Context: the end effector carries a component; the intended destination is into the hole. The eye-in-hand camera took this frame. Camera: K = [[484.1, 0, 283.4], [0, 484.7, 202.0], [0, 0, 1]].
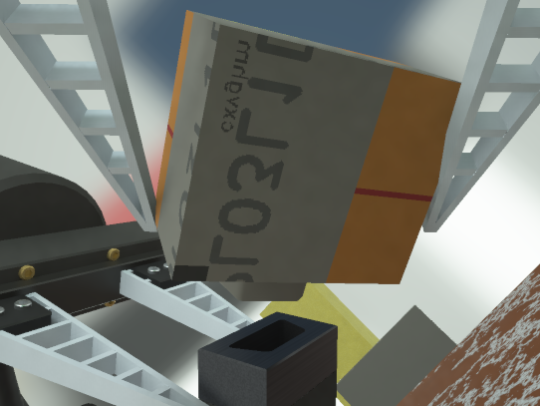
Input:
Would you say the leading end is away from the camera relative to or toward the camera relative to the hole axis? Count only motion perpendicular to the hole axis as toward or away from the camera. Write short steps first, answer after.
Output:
Leading end at (264, 289), hole at (272, 336)
Gap along the axis ≈ 13.2 mm
Pushed straight in, it lands at (264, 339)
Its miss has a component of 3.8 px toward the camera
Scale that way ≈ 1.49 px/mm
Offset = 3.8 / 1.49 = 2.6 mm
Final answer: Toward
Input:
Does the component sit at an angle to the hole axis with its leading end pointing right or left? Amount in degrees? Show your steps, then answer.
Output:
Leading end at (264, 289)
50 mm back along its center line: (315, 96)
If it were straight, that would be at (264, 89)
The difference has a component of 49.3 px right
At about 4.32 px/mm, that's 49.3 / 4.32 = 11.4 mm
Its rear end leans asin(11.4 / 50) = 13° that way, so its leading end points left
Final answer: Left, 13°
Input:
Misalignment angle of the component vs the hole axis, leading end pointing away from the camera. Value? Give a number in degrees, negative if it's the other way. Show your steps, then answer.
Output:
If it were straight, the component would be seen about 74° from end-on
It's seen about 59° from end-on
Its rear end leans 74 - 59 = 15° toward the camera, so its leading end points away from the camera
Final answer: +15
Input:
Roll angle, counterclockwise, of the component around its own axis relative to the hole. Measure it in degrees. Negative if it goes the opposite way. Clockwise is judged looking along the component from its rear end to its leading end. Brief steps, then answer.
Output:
Across its leading end, its midline runs from (223, 289) to (302, 290)
Matched to the hole, that would run from (236, 303) to (287, 277)
So it's rolled about 33° clockwise
Final answer: -33
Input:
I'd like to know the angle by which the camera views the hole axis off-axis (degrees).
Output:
68°
